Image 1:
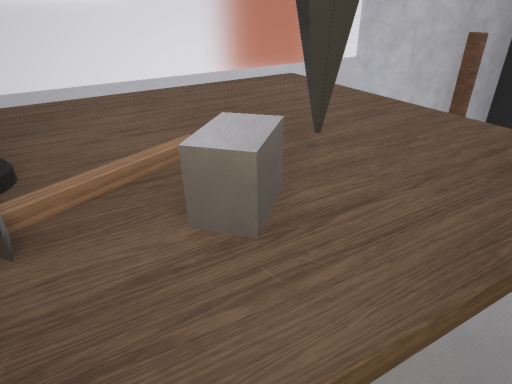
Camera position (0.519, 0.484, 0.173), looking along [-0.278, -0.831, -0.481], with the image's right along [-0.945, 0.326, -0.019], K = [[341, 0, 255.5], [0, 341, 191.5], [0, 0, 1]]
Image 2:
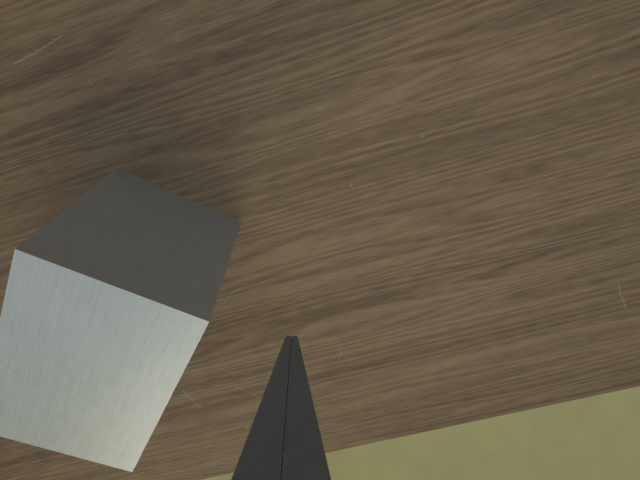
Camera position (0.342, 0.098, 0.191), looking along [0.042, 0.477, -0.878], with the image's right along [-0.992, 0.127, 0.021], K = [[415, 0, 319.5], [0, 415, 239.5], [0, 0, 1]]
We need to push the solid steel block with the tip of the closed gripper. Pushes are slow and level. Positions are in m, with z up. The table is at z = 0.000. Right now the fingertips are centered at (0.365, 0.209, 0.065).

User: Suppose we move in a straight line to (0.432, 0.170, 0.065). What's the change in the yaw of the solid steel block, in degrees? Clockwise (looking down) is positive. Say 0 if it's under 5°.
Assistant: -38

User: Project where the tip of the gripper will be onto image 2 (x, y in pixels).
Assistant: (91, 277)

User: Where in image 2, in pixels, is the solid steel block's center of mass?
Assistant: (124, 314)

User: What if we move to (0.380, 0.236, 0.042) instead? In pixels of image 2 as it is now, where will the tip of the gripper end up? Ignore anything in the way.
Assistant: (272, 352)

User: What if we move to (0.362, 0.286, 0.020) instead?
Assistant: (321, 385)

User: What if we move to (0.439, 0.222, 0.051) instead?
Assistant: (134, 357)
